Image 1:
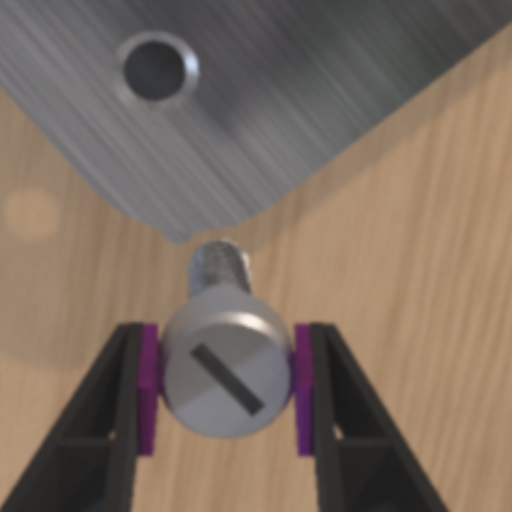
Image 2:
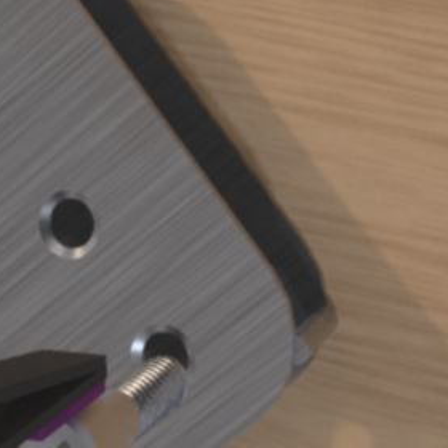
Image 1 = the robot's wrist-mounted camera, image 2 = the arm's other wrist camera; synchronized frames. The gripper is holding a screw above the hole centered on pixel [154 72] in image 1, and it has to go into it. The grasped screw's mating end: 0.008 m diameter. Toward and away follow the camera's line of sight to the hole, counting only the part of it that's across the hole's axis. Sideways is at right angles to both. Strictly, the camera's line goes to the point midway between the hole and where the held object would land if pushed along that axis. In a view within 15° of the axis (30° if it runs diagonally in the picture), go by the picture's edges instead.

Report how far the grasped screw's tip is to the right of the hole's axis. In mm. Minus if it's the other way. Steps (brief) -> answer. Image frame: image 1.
Tip at (218, 266), hole at (154, 72)
Gap along the axis ≈ 32.1 mm
Pushed straight in, it lands at (220, 180)
Its miss has a component of 75.2 px right
Scale that way ≈ 6.97 px/mm
Offset = 75.2 / 6.97 = 10.8 mm
Answer: 10.8
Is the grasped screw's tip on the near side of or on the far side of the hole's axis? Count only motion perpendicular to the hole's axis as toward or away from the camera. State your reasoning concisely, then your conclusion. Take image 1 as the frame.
Image 1: tip at (218, 266), hole at (154, 72)
Image 2: tip at (164, 382), hole at (162, 359)
Let g be the gap along the axis, d the offset away from image 1's camera, and s the offset to the right in image 1
s ≈ 10.8 mm
In image 1 it looks 22.9 mm out along the axis: 0.28 g + 0.96 d - 0.07 s = 22.9
In image 2 it looks 1.5 mm out along the axis: 0.54 g - 0.61 d - 0.58 s = 1.5
Solving: g = 31.8 mm, d = 15.4 mm
Answer: far side
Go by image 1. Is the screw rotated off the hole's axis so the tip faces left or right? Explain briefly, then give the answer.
Tip at (218, 266)
30 mm back along its center line: (226, 371)
If it were straight, that would be at (216, 372)
The difference has a component of 10.3 px right
At about 9.09 px/mm, that's 10.3 / 9.09 = 1.1 mm
Its back end leans asin(1.1 / 30) = 2° that way, so its tip points left
Answer: left
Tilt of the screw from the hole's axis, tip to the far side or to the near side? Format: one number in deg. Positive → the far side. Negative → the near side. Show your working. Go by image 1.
Tip at (218, 266)
30 mm back along its center line: (226, 371)
If it were straight, that would be at (216, 372)
The difference has a component of 1.4 px to the near side
At about 8.33 px/mm, that's 1.4 / 8.33 = 0.2 mm
Its back end leans asin(0.2 / 30) = 0° that way
Answer: 0
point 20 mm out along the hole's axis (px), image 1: (147, 115)
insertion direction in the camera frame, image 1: [0.00, -0.26, 0.96]
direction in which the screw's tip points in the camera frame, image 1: [-0.04, -0.26, 0.96]
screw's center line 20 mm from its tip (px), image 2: (93, 434)
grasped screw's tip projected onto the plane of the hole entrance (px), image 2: (249, 312)
